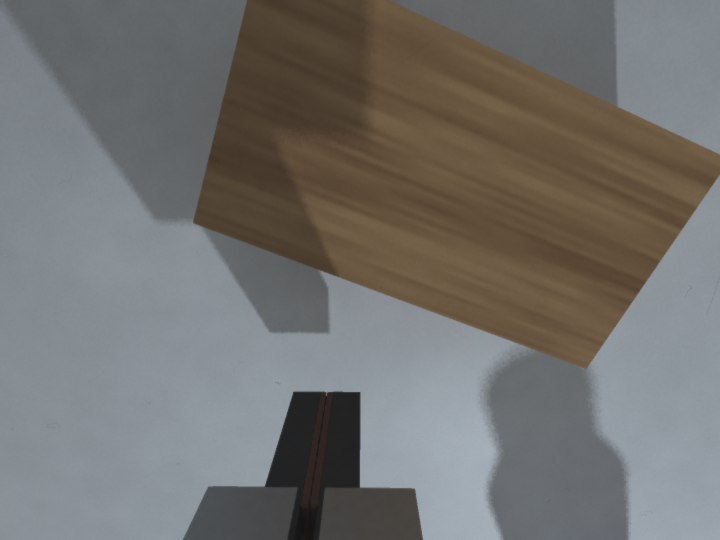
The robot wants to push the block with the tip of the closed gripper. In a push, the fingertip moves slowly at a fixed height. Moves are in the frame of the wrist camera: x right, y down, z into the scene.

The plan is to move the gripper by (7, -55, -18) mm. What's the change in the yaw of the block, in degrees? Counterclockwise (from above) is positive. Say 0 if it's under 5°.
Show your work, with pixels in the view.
The push goes from (327, 412) to (351, 213).
In the view, it goes mostly up.
The center of mass is at (436, 186). Projected to the push's height, it's at (441, 188).
The push's line passes left of the center of mass.
Pushing up, left of the center of mass, turns it clockwise.
Answer: -18
